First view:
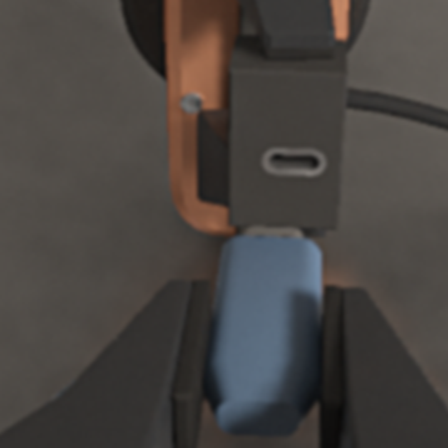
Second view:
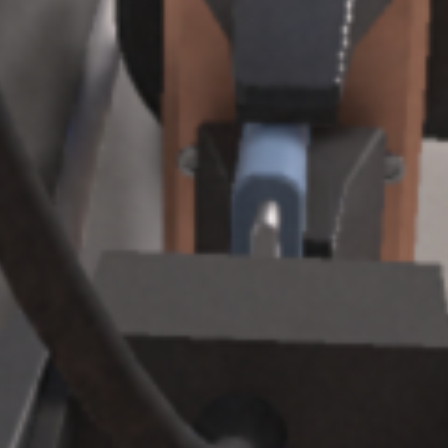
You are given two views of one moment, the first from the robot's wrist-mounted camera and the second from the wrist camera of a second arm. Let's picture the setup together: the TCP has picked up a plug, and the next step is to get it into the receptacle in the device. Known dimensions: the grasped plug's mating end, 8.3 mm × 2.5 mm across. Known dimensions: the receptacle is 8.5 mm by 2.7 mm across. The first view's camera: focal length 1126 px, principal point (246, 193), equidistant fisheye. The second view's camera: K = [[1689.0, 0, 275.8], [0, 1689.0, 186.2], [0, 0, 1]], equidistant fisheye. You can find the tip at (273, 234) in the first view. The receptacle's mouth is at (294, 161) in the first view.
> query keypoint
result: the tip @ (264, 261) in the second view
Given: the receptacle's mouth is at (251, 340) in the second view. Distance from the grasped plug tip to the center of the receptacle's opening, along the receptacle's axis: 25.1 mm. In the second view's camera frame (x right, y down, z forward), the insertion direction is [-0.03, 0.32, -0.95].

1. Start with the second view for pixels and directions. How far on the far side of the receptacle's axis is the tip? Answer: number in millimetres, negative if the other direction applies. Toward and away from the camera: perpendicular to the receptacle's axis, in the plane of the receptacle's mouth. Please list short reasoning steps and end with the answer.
The second view: tip at (264, 261), receptacle at (251, 340)
The first view: tip at (273, 234), receptacle at (294, 161)
Let g be the gap along the axis, d the offset away from the second view's camera, and s the offset to the right in the second view
s ≈ 0.4 mm
In the second view it looks 8.0 mm out along the axis: 0.41 g - 0.91 d = 8.0
In the first view it looks 10.5 mm out along the axis: 0.42 g + 0.07 d - 0.9 s = 10.5
Solving: g = 25.4 mm, d = 2.7 mm
So: 2.7

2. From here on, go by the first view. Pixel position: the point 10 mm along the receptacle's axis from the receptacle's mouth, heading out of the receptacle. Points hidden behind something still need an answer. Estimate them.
(293, 189)

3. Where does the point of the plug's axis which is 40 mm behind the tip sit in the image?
(259, 404)

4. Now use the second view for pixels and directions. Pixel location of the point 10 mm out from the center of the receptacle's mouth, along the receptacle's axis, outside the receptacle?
(256, 295)

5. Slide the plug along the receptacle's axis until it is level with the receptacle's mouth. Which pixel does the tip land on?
(252, 367)

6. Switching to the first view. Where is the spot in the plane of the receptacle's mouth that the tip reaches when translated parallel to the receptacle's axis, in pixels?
(278, 160)
